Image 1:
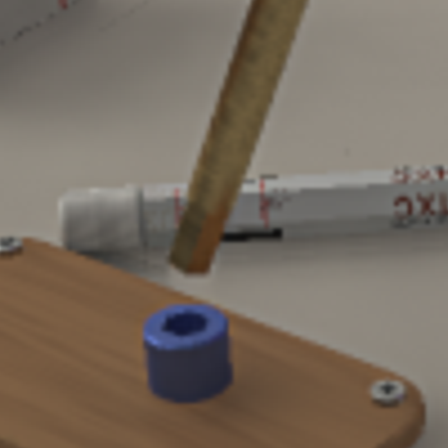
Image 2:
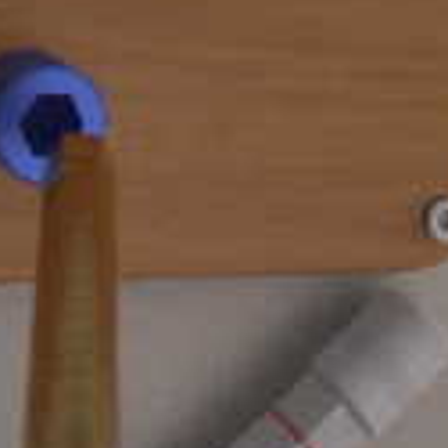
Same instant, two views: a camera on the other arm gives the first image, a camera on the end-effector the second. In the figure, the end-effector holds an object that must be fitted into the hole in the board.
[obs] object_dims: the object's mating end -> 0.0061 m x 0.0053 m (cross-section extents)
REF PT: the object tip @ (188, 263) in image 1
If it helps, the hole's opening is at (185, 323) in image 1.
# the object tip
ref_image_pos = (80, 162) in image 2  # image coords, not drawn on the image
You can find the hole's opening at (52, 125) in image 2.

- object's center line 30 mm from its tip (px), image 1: (259, 60)
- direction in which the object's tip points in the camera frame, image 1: [-0.33, 0.79, 0.52]
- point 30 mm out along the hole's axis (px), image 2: (183, 210)
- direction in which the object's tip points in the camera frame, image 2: [-0.04, -0.12, 0.99]
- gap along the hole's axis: 8 mm
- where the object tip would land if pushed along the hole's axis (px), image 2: (49, 142)
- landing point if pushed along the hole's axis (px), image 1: (193, 319)
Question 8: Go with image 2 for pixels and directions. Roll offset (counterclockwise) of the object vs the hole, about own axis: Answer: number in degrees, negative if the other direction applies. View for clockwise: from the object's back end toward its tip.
4
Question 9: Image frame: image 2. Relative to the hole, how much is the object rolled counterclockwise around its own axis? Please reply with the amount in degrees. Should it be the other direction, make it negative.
4
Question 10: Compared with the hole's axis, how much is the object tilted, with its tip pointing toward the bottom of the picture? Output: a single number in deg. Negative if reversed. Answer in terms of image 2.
-6
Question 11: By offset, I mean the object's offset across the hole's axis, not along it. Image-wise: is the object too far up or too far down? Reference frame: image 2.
Too far down
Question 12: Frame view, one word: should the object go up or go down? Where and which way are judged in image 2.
up
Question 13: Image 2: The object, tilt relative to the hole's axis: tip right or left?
right
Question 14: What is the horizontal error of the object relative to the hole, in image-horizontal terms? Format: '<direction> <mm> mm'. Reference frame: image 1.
right 1 mm
